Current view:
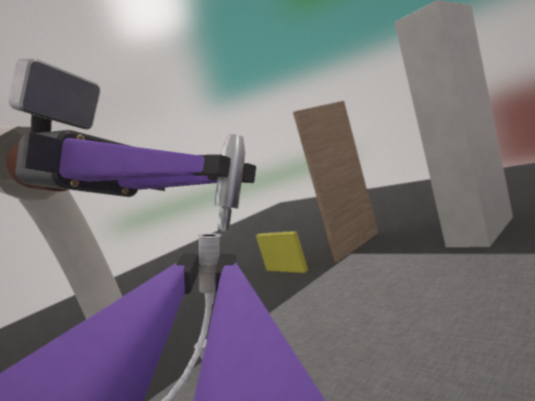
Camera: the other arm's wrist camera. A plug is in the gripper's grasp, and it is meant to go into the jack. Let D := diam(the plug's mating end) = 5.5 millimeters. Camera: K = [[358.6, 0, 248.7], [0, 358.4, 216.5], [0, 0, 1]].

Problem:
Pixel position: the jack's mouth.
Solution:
x=209, y=235
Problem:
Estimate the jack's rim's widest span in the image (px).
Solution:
14 px
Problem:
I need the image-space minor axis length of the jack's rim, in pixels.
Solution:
3 px
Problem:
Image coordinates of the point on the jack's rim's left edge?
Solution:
x=201, y=235
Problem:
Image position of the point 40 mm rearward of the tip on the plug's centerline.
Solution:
x=234, y=142
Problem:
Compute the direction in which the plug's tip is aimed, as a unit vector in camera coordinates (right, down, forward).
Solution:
[-0.13, 0.99, 0.00]
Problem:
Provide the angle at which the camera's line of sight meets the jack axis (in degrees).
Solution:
79°
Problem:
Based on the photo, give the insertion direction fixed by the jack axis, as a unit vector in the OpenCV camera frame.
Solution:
[-0.01, 0.99, 0.13]
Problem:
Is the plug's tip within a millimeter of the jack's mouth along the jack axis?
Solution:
Yes
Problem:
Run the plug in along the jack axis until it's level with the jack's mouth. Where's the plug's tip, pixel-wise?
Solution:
x=223, y=232
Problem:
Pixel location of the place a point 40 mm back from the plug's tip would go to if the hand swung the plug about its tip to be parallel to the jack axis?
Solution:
x=222, y=140
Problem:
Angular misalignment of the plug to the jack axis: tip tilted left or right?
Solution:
Left
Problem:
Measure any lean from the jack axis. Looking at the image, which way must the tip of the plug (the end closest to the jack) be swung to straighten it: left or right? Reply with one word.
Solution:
right
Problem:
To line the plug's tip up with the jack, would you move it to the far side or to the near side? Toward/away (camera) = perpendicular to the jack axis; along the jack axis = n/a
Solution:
Near side
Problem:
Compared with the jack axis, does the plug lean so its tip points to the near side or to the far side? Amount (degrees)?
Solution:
Near side, 7°
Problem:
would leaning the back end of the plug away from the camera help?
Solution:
no
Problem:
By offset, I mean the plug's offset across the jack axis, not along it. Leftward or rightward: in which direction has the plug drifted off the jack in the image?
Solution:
Rightward
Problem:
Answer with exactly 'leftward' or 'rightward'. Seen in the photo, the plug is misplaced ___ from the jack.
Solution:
rightward
